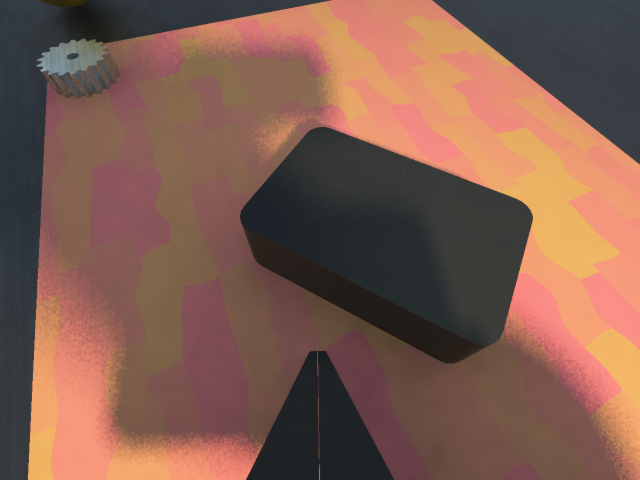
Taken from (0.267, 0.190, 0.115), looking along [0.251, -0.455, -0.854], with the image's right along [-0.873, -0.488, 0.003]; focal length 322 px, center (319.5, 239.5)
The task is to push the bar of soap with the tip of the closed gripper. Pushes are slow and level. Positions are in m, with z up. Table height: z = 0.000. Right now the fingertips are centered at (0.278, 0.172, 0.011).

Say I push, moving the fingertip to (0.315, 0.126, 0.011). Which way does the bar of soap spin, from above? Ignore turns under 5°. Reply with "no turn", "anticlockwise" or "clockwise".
clockwise

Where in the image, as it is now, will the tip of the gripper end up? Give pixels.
(291, 207)

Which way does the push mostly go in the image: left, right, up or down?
up

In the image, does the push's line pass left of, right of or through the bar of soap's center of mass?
Left of it

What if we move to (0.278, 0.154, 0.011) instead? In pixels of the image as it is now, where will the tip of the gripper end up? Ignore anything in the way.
(342, 310)

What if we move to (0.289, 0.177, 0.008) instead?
(278, 356)

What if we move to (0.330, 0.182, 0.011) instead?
(167, 305)

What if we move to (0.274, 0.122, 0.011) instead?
(391, 242)
